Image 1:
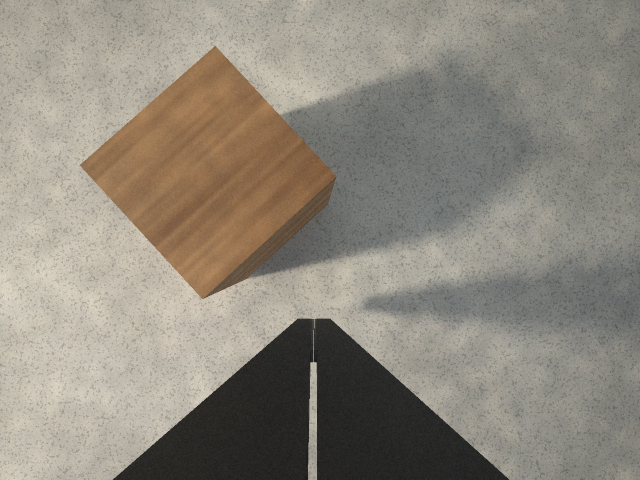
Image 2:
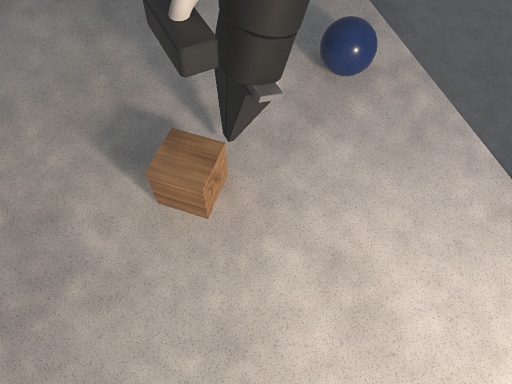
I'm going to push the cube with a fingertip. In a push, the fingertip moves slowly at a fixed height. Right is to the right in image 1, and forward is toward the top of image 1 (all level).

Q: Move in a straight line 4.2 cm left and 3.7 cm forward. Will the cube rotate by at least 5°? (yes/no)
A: yes

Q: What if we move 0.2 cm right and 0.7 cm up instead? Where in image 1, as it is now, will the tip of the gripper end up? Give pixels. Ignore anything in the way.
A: (319, 328)
